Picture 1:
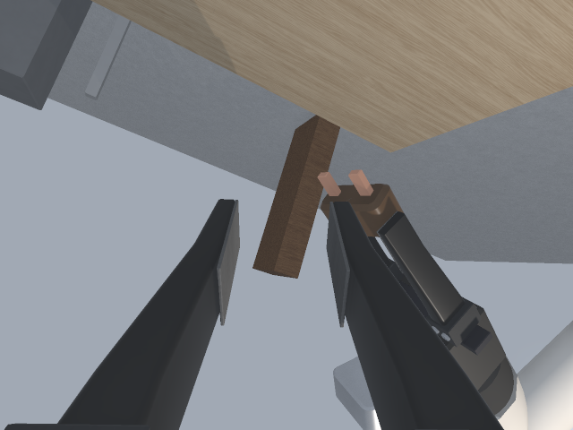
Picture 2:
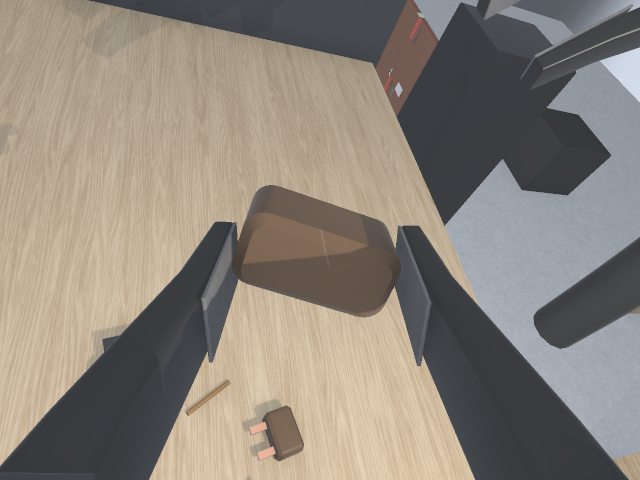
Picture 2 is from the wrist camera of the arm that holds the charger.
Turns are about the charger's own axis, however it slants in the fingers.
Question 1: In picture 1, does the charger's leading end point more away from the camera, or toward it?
Toward

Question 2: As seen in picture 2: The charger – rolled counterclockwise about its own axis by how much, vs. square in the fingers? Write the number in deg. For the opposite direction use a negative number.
-19

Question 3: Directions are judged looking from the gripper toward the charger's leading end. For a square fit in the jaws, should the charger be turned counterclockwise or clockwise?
Counterclockwise

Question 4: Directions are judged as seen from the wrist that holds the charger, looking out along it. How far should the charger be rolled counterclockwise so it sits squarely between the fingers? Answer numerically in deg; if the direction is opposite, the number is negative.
19

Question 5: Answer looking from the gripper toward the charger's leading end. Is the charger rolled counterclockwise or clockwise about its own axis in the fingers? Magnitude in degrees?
19 degrees clockwise
